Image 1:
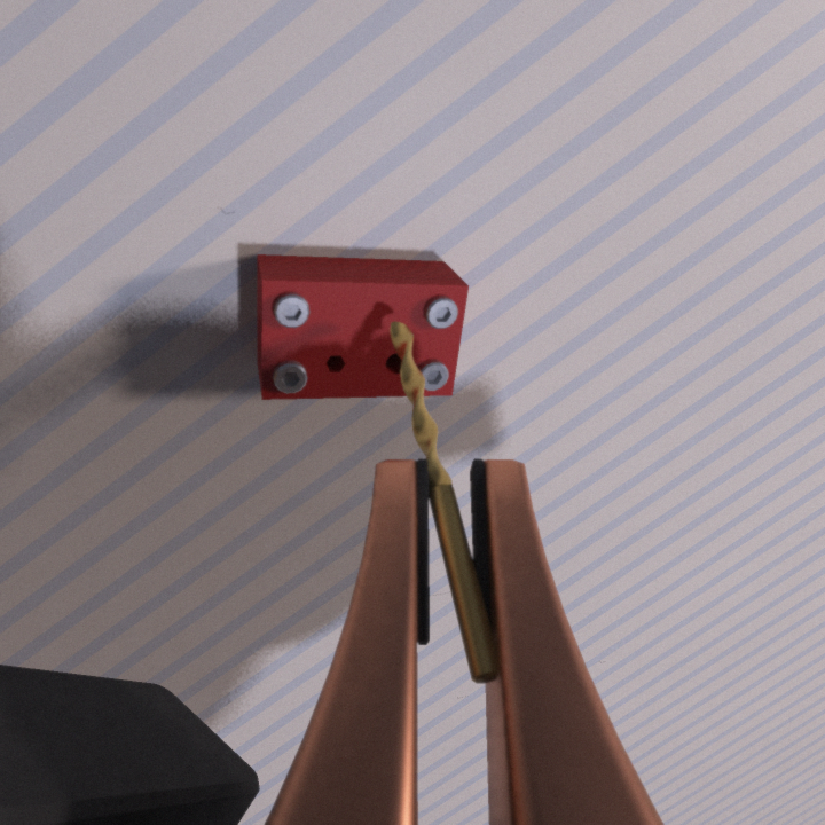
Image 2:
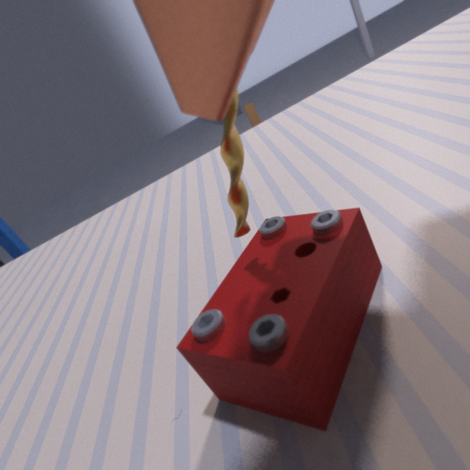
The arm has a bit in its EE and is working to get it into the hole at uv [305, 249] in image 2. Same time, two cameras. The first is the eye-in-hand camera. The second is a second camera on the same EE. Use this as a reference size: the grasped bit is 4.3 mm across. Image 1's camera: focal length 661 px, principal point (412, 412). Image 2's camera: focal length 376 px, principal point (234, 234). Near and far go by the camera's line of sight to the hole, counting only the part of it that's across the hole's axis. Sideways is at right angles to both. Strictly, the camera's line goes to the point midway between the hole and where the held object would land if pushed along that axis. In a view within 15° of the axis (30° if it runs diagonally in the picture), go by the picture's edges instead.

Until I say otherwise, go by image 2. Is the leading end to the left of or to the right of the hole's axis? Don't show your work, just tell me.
Left
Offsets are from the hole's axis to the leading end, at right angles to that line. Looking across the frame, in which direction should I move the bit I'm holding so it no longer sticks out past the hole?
To the right.
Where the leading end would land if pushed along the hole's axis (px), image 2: (257, 259)
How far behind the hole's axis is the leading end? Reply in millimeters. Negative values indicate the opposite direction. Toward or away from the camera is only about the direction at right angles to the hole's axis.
+6
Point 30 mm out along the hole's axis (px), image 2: (240, 119)
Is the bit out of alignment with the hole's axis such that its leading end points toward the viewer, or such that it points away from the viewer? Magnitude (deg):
16° away
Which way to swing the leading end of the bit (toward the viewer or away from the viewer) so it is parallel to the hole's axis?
Toward
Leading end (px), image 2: (242, 232)
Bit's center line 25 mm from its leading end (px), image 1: (426, 432)
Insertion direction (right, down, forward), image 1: [-0.25, -0.48, 0.84]
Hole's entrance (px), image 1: (396, 363)
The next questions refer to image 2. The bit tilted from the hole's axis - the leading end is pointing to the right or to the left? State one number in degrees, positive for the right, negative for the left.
-18
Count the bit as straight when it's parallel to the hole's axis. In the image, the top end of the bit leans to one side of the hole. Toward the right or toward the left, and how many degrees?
Toward the right, 18°
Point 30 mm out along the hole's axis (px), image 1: (437, 436)
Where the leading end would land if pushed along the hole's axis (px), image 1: (390, 312)
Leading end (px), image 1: (399, 326)
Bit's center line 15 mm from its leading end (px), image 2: (234, 173)
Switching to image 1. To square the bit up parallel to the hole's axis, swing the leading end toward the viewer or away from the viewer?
Away
